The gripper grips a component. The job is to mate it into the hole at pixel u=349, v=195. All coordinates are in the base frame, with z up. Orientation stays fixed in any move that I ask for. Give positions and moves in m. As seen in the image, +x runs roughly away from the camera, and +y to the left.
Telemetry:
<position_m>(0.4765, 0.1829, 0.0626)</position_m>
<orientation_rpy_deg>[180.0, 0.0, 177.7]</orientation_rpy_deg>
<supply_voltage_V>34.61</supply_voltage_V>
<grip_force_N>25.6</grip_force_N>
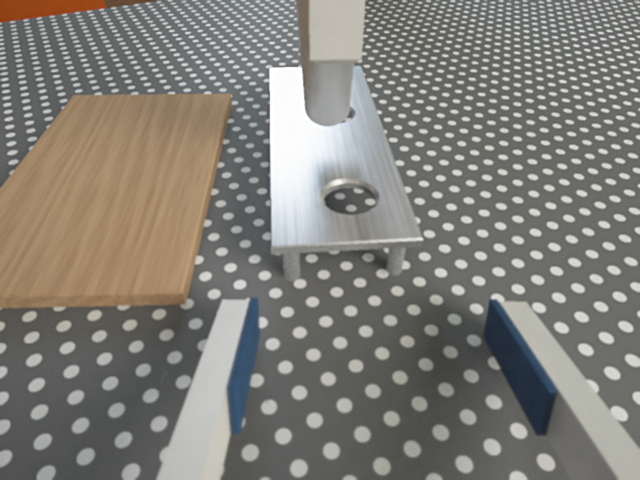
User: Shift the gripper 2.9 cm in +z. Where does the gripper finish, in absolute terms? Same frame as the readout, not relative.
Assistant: (0.4765, 0.1829, 0.0916)
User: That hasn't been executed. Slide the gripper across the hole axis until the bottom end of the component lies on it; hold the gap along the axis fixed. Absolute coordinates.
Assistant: (0.4374, 0.1792, 0.0626)
